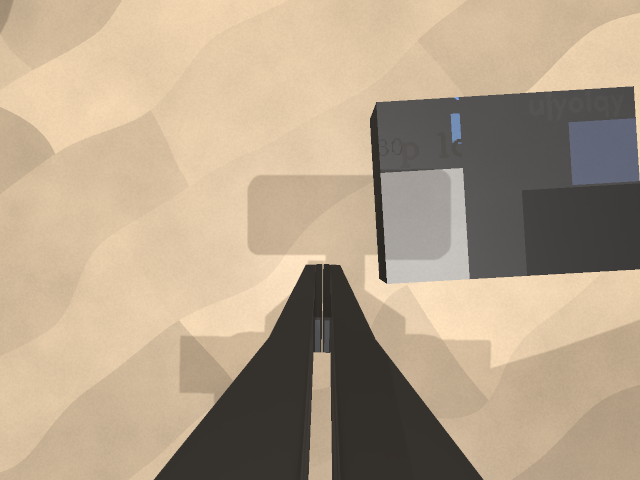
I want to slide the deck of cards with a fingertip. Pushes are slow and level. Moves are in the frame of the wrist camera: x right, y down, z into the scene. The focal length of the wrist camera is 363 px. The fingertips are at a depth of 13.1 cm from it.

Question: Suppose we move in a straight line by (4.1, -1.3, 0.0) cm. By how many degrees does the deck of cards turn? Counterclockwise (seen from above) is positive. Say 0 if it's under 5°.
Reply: 7
